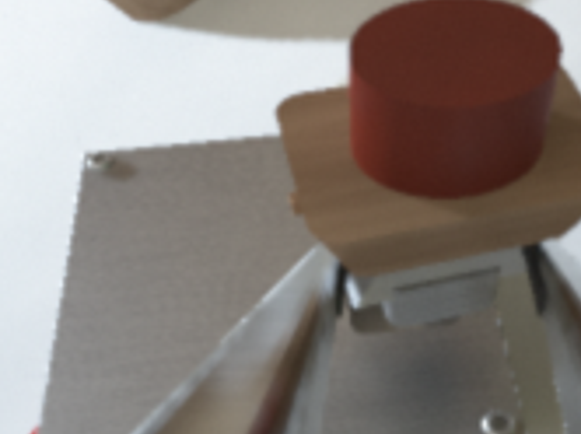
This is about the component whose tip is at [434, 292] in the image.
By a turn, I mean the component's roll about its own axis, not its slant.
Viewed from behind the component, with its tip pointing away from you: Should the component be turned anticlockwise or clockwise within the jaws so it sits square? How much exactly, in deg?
Clockwise, 17°
